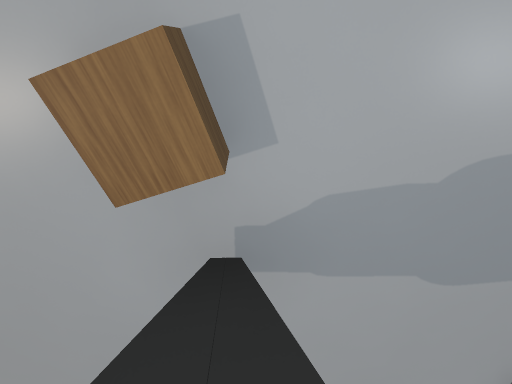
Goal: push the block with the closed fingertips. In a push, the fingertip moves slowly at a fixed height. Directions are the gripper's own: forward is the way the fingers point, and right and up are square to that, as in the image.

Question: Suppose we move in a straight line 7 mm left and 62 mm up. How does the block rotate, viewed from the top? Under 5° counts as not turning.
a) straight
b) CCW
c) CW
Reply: b
